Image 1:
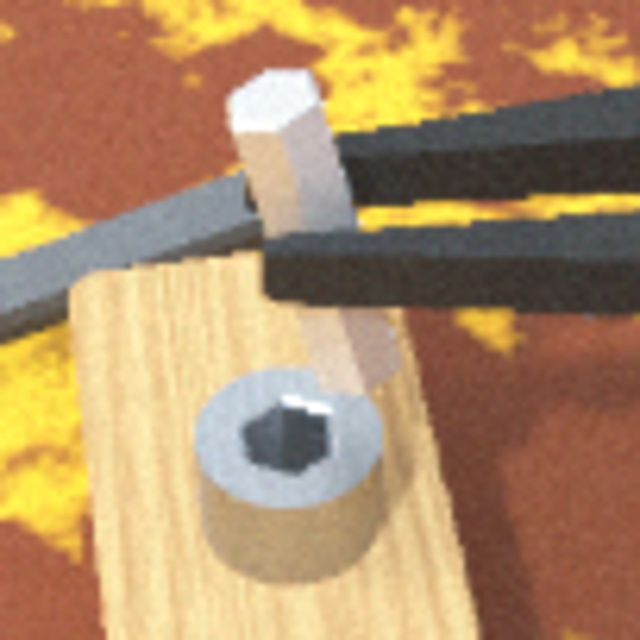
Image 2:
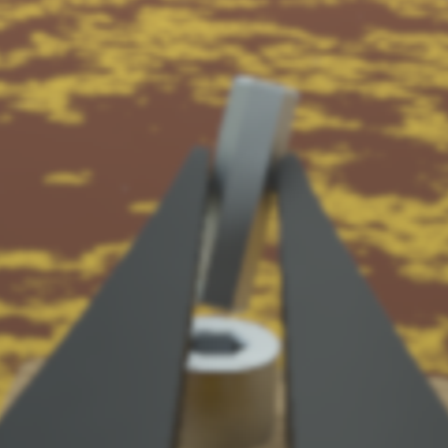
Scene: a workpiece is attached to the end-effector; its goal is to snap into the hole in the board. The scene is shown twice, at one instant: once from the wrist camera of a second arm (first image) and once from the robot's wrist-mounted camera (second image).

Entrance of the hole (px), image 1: (288, 435)
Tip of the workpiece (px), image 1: (360, 370)
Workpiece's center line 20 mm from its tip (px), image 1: (303, 195)
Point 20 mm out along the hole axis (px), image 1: (282, 286)
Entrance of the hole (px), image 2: (214, 342)
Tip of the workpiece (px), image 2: (214, 306)
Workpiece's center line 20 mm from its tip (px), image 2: (249, 159)
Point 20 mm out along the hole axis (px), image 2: (219, 203)
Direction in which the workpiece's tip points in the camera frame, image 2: [-0.23, 0.97, -0.11]
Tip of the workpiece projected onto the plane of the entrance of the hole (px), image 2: (212, 363)
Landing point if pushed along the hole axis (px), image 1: (360, 426)
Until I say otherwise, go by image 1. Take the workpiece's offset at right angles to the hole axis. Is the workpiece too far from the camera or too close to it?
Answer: Too far from the camera, by 0.9 mm.
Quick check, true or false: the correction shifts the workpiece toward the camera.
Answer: True
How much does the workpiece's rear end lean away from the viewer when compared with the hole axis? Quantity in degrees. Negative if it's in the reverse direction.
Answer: 10
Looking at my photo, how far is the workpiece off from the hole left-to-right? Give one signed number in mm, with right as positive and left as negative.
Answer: +6.9 mm
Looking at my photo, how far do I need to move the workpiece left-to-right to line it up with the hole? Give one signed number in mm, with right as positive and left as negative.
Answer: -6.9 mm
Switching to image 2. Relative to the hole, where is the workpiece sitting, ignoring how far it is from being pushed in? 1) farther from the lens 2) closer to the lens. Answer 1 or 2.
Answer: 2
